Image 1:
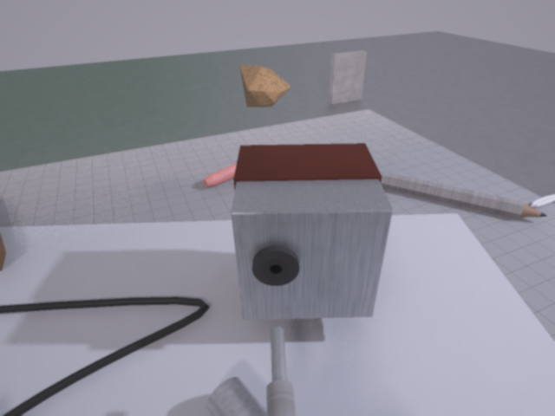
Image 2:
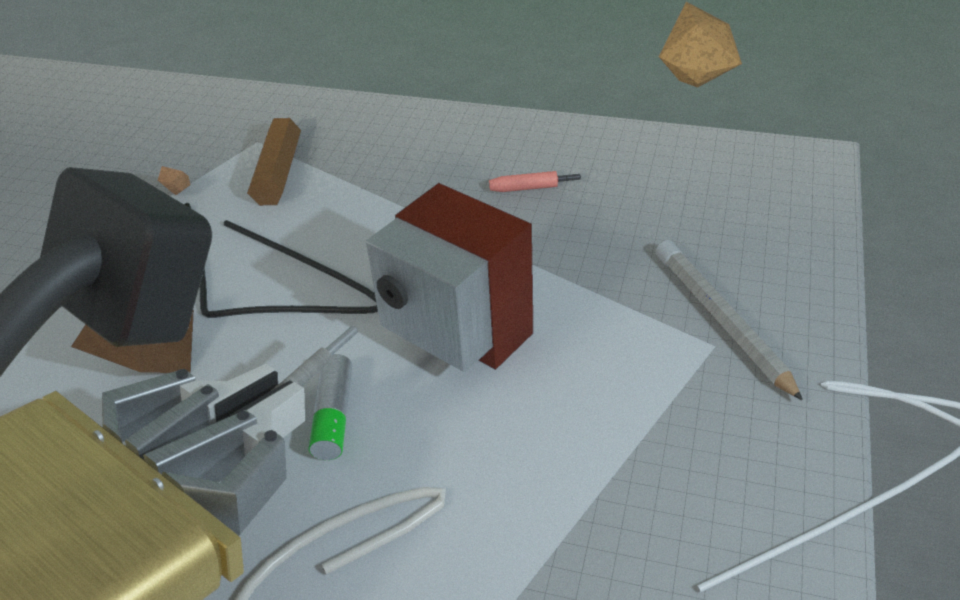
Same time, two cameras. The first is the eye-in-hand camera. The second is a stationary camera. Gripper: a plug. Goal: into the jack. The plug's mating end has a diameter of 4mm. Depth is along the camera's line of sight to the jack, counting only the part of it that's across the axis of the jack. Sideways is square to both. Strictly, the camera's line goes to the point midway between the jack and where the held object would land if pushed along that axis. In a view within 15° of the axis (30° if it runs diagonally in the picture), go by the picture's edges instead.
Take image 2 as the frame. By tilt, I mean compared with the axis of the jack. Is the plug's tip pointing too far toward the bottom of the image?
No
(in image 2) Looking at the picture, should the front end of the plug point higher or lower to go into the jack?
lower
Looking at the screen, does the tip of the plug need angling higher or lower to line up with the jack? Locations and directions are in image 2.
Lower
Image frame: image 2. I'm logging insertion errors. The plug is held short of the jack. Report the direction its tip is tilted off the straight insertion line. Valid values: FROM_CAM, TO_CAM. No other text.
FROM_CAM
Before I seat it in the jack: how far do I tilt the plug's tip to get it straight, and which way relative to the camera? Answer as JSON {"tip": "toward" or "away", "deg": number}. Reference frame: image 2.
{"tip": "toward", "deg": 1.5}
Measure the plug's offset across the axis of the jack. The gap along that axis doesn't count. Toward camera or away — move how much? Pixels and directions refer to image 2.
2.2 mm toward the camera.
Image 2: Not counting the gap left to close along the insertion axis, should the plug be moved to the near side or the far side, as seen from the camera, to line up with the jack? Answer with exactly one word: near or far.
near
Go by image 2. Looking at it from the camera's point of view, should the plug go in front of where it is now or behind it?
front
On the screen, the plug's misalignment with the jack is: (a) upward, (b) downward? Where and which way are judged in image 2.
(b) downward
